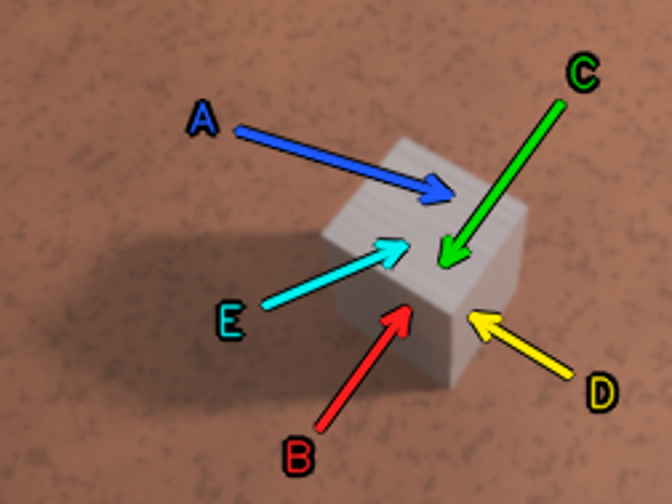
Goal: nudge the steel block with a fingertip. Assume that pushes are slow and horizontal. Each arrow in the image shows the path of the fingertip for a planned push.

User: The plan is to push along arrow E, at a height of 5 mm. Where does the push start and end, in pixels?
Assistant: From [266, 305] to [402, 246]

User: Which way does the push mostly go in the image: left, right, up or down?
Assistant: right

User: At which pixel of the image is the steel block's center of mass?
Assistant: [427, 265]

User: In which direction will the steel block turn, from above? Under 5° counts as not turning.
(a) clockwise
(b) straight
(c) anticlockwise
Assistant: a
